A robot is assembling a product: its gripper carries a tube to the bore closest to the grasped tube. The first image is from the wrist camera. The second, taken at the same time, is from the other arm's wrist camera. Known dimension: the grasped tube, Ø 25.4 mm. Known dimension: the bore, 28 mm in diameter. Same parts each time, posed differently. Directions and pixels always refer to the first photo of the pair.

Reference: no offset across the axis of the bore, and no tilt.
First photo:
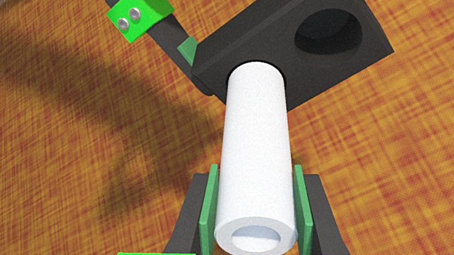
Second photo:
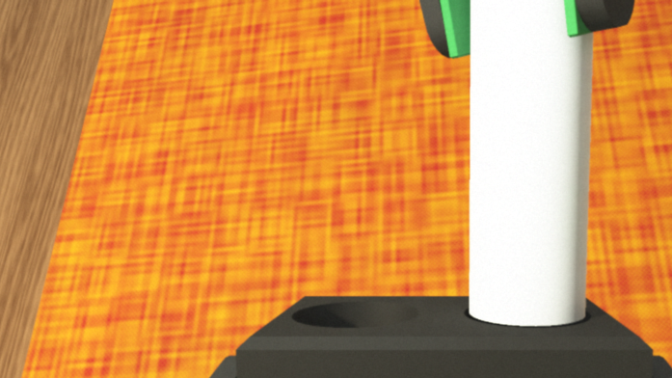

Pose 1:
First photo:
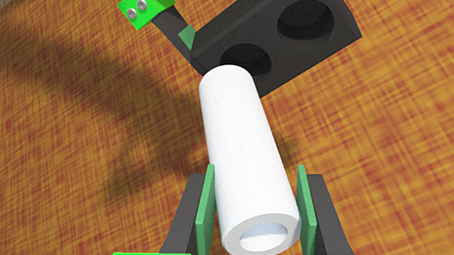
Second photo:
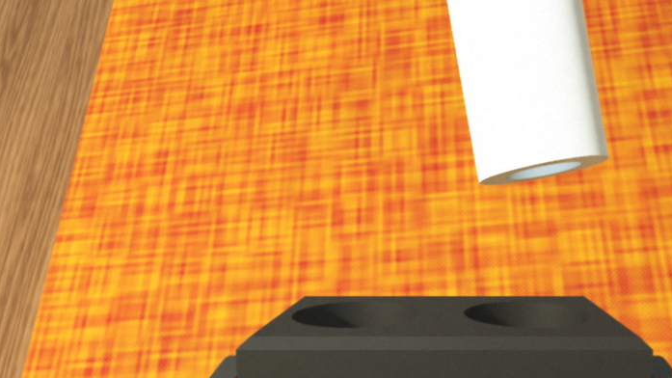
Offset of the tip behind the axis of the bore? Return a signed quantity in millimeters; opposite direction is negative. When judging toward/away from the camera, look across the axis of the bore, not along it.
-8
